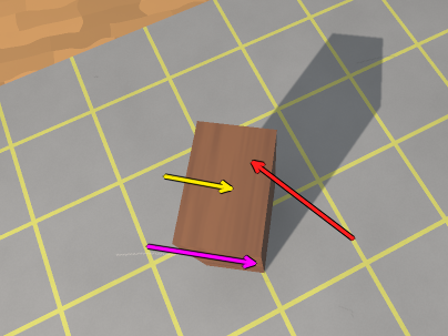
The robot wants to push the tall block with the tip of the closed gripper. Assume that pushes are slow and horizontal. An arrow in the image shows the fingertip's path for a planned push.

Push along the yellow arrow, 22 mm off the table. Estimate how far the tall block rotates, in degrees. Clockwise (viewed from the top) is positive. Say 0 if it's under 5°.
28
